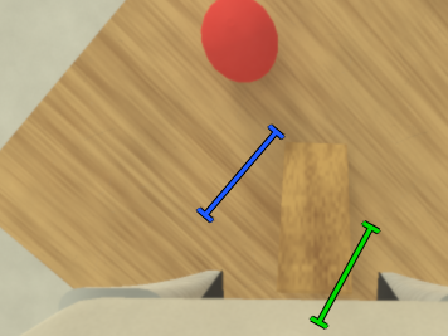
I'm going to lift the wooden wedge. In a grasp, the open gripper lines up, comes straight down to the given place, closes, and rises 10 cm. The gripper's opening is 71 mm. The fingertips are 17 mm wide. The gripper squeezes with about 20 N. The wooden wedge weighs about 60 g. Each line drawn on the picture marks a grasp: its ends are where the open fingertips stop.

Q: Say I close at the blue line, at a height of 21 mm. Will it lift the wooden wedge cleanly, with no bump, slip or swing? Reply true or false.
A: false
